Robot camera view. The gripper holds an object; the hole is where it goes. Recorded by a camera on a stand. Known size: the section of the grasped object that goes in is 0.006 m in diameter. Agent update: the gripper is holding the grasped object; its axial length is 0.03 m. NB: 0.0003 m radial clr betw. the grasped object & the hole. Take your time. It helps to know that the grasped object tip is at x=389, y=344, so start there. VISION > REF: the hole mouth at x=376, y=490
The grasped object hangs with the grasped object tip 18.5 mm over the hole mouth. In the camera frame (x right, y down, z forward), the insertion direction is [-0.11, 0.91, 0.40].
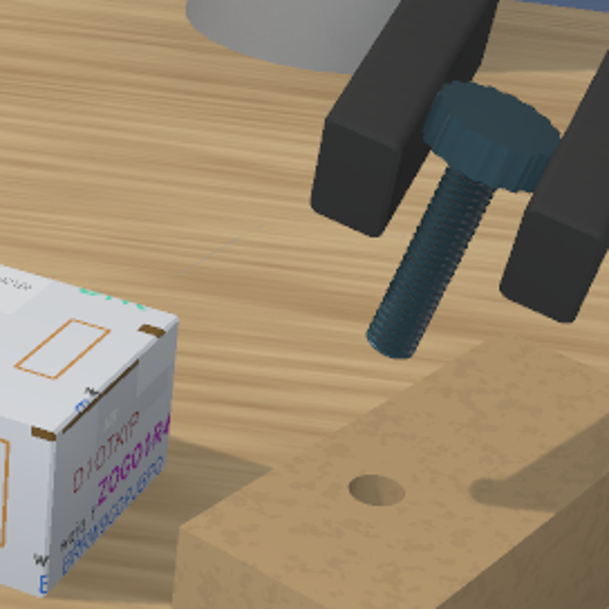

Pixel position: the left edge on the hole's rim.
x=348, y=486
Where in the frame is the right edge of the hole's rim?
x=404, y=494
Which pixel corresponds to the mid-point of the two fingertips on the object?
x=449, y=224
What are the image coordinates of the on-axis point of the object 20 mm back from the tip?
x=461, y=199
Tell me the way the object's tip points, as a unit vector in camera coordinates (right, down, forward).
[-0.37, 0.82, 0.44]
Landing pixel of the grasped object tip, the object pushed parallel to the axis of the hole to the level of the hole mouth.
x=369, y=484
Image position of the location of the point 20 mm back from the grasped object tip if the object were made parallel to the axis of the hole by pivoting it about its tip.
x=412, y=181
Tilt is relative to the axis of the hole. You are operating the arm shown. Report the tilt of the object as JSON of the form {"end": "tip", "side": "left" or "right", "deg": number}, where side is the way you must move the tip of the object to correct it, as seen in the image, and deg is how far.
{"end": "tip", "side": "right", "deg": 16}
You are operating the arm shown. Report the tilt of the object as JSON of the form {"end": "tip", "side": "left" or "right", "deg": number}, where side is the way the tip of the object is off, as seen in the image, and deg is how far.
{"end": "tip", "side": "left", "deg": 16}
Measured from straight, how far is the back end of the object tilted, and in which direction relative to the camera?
3°, toward the camera
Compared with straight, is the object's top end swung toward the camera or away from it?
The top end is swung toward the camera.
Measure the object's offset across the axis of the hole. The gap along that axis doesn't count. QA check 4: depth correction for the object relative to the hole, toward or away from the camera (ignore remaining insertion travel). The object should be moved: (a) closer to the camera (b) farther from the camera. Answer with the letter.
a
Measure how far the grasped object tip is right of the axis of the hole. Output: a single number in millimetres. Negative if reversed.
-0.9
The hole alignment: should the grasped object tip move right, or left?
Right
